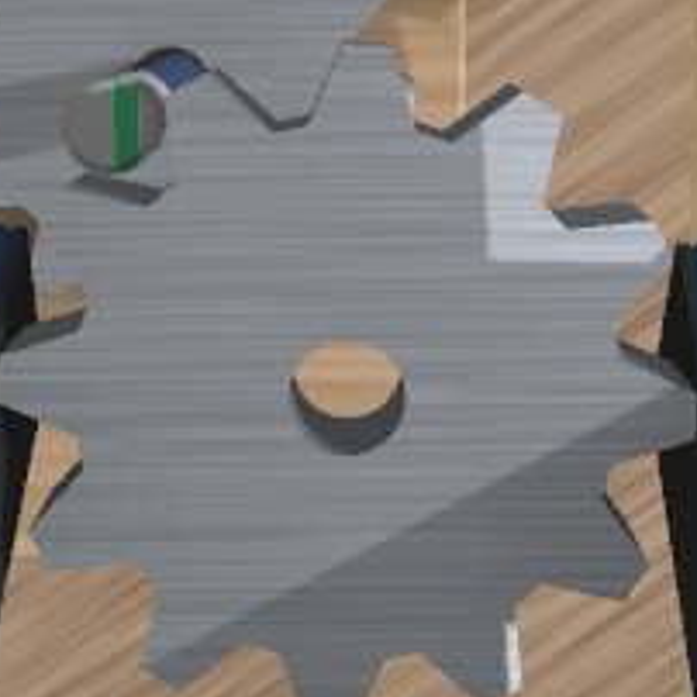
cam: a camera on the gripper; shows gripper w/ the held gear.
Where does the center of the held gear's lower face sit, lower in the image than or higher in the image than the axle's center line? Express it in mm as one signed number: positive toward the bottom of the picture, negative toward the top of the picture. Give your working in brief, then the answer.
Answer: Leading end at x=347, y=365, axle at x=107, y=129
Gap along the axis ≈ 0.3 mm
Pushed straight on, it lands at x=347, y=364
Its miss has a component of 234.4 px toward the bottom of the picture
Scale that way ≈ 14.44 px/mm
Offset = 234.4 / 14.44 = 16.2 mm
Answer: 16.2
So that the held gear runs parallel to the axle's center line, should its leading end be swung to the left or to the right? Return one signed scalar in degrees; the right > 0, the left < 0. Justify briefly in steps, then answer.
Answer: Leading end at x=347, y=365
10 mm back along its center line: x=347, y=396
If it were straight, that would be at x=346, y=397
The difference has a component of 0.5 px to the right
At about 15.67 px/mm, that's 0.5 / 15.67 = 0.0 mm
Its rear end leans asin(0.0 / 10) = 0° that way
Answer: 0
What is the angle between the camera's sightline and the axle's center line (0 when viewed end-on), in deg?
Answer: 9
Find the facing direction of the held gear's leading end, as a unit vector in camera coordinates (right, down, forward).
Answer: [0.01, -0.15, 0.99]
